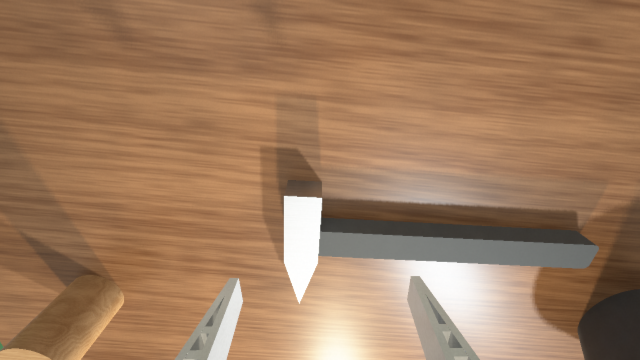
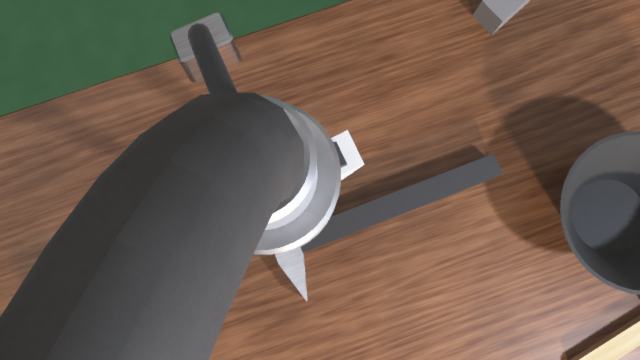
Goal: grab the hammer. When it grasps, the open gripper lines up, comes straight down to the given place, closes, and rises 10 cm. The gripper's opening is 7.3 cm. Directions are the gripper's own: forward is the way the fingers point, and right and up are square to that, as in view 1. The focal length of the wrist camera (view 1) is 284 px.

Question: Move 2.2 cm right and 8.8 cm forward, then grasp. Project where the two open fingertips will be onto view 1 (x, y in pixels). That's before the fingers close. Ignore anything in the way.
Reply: [302, 193] and [405, 192]

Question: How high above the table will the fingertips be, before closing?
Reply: 0.5 cm

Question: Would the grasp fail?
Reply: Yes.

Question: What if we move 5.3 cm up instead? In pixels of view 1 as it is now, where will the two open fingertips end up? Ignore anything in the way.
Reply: [220, 179] and [426, 176]

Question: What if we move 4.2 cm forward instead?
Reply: [259, 232] and [387, 230]

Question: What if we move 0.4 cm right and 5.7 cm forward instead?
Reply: [270, 218] and [389, 216]

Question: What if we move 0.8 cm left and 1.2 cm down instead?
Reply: [227, 309] and [388, 308]
